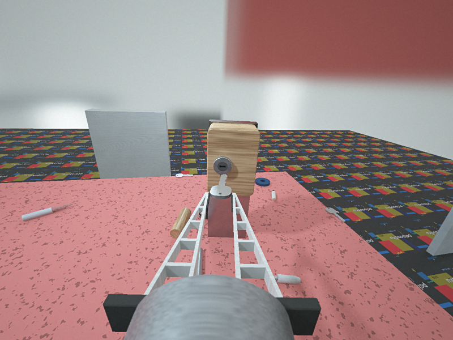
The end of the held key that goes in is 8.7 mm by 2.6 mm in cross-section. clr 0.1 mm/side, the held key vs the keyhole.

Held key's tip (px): (224, 175)
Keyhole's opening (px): (222, 166)
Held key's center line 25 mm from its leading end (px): (222, 183)
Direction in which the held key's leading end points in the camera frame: [0.09, -0.39, 0.91]

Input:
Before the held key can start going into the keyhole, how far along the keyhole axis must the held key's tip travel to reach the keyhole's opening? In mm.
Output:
Can't tell exactly at this size: about 13 to 42 mm. A closer look would help.
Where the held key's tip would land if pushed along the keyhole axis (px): (224, 167)
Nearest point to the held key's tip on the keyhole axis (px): (222, 174)
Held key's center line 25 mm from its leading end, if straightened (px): (224, 183)

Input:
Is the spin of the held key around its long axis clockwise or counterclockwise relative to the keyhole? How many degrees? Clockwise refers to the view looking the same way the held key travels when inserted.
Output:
Hard to tell from this view: somewhere between 6° clockwise and 36° counterclockwise. A closer look or another angle would help.

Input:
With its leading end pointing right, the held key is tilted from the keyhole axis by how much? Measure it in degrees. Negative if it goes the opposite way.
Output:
5

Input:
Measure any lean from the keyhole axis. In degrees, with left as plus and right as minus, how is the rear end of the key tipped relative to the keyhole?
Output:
+5°
